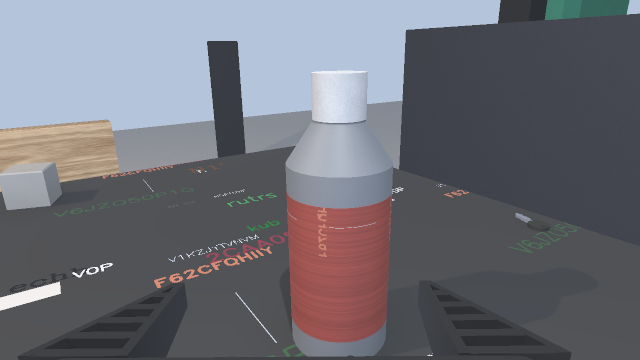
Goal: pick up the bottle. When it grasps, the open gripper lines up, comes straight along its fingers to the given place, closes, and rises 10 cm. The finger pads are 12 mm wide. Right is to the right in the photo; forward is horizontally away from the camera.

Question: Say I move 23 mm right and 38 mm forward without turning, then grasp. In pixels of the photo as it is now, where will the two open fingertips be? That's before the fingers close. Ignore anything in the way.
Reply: (253, 252) and (445, 250)

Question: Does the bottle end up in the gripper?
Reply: No
